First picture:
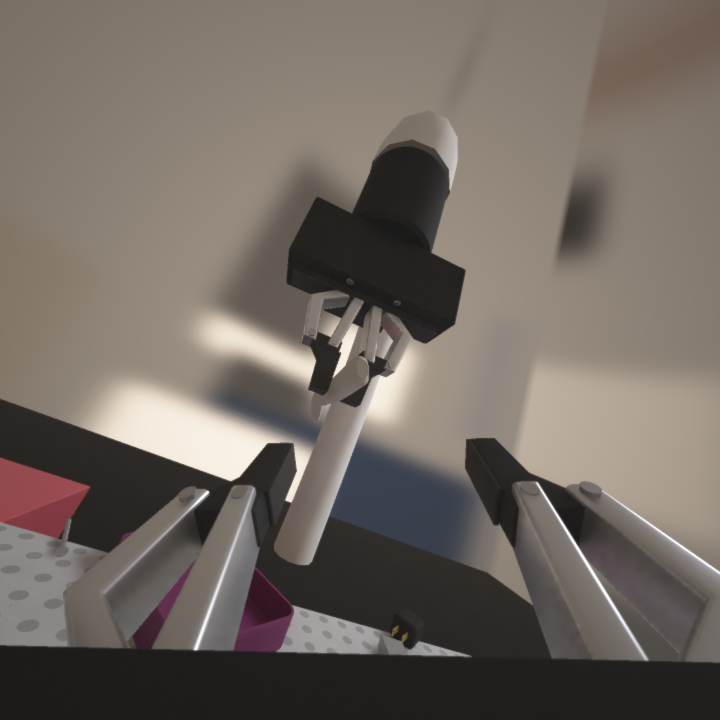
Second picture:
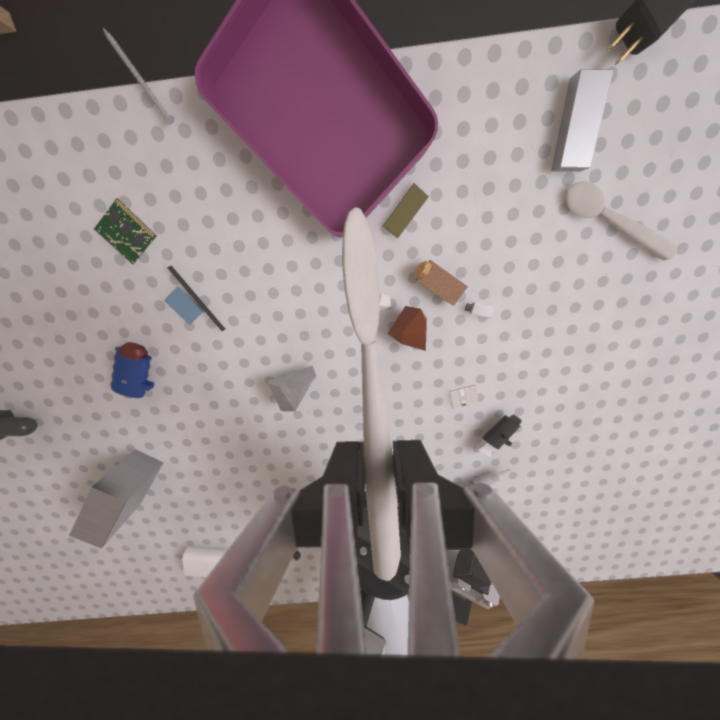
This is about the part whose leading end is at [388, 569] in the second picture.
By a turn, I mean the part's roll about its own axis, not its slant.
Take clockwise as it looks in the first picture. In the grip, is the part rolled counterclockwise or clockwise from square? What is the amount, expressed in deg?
18.5° counterclockwise
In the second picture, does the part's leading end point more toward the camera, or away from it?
away
